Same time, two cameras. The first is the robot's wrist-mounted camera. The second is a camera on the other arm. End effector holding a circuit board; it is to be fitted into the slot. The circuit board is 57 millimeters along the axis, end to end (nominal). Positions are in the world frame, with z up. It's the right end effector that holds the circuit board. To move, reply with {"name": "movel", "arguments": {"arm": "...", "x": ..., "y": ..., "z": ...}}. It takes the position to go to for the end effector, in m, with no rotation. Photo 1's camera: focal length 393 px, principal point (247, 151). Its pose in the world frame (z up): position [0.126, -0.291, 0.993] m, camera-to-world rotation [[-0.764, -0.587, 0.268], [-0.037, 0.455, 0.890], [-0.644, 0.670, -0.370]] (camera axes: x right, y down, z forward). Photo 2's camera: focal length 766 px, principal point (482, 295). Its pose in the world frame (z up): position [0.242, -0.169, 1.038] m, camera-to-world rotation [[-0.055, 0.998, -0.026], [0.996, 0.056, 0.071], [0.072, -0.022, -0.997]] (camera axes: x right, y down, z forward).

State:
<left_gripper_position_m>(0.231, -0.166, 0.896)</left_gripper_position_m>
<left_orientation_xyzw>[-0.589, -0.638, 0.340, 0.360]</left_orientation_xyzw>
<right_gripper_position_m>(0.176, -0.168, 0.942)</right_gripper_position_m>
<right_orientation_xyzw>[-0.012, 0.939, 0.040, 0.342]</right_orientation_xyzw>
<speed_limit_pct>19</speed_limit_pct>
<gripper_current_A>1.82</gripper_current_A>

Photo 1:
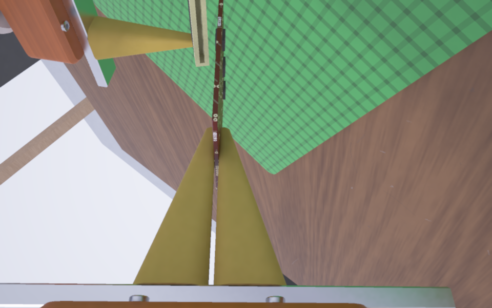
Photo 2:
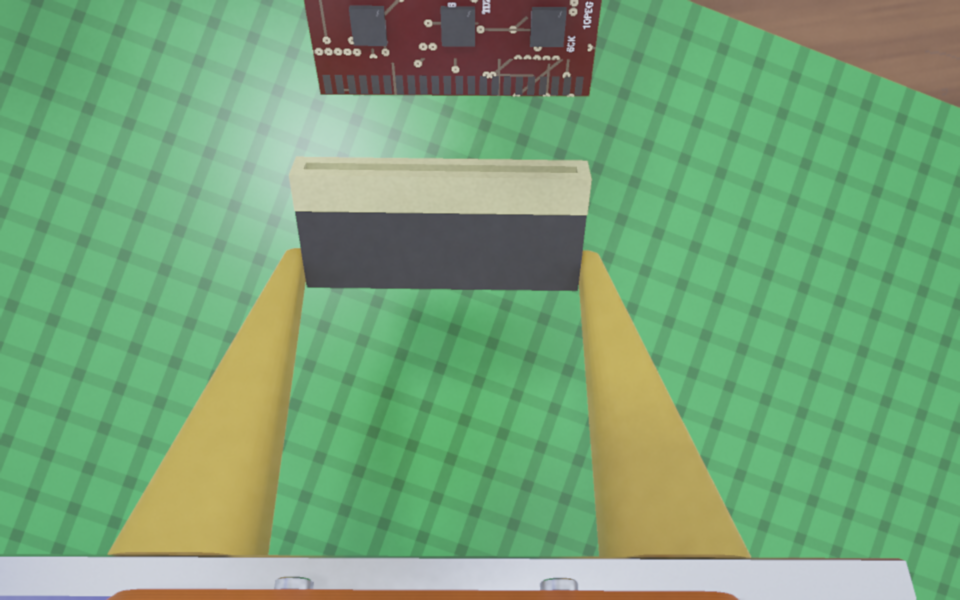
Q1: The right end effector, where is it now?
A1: (0.176, -0.168, 0.942)
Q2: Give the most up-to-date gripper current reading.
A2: 1.82 A
